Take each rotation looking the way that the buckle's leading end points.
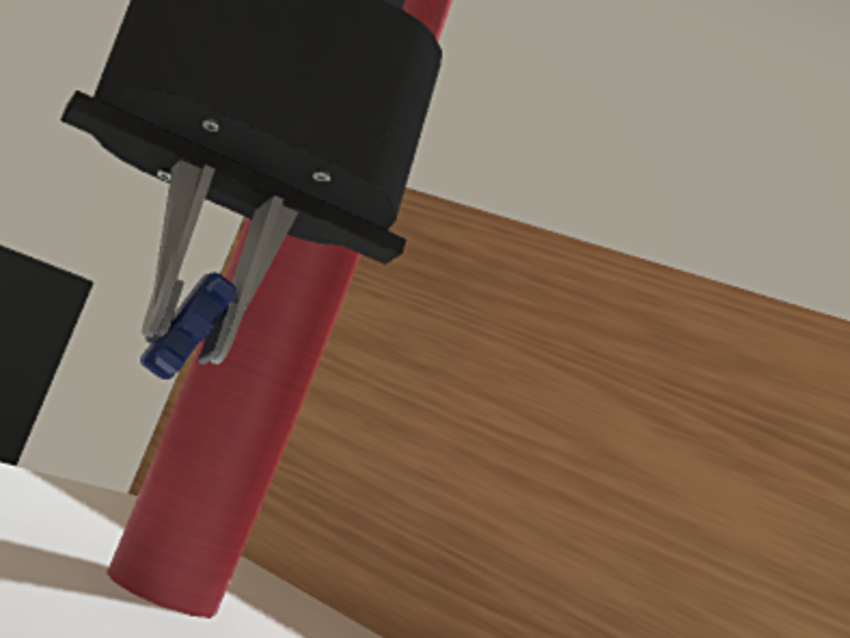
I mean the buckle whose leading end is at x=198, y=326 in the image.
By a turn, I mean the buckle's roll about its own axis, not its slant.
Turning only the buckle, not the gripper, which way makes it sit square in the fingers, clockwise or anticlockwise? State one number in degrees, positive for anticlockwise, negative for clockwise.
-15.5
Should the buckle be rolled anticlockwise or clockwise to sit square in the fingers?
clockwise
